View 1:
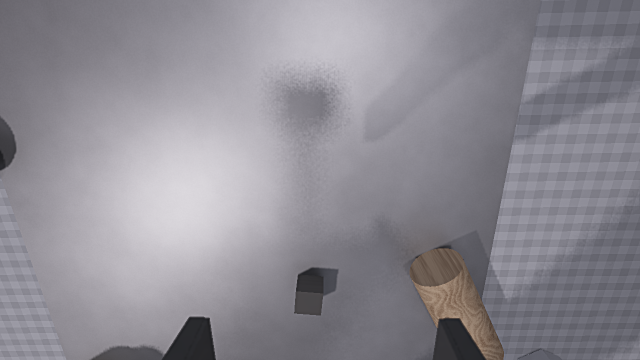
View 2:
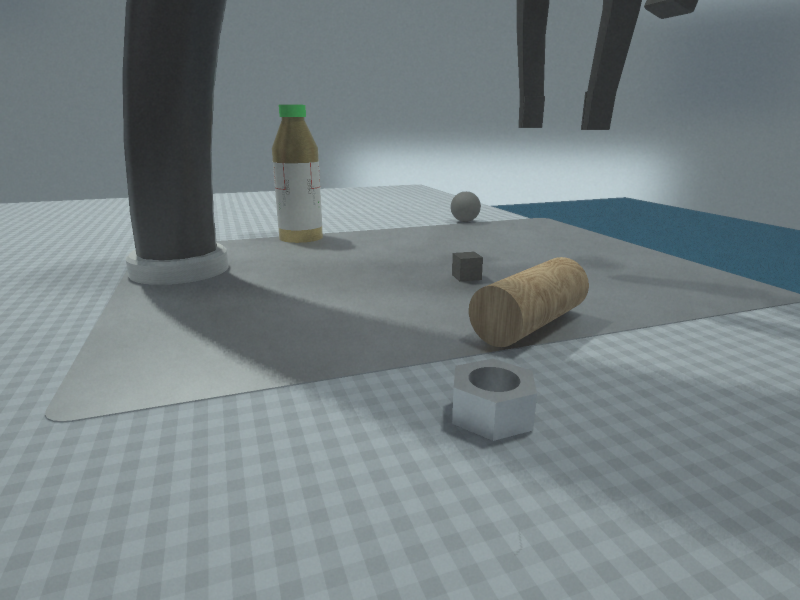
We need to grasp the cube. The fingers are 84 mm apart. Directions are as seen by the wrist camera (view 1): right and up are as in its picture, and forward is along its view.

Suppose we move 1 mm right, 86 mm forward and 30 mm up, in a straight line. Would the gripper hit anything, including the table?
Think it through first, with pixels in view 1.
Path of the gripper's tip: (323, 339) to (323, 227)
Height above the table: 131 mm to 41 mm
Nothing is in the way.
Answer: No.
